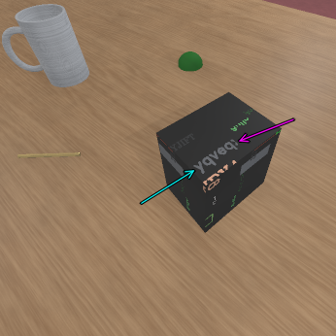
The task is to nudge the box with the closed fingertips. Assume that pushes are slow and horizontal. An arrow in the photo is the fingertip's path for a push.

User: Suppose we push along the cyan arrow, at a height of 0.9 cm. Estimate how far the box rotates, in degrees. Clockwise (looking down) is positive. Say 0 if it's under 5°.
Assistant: 23
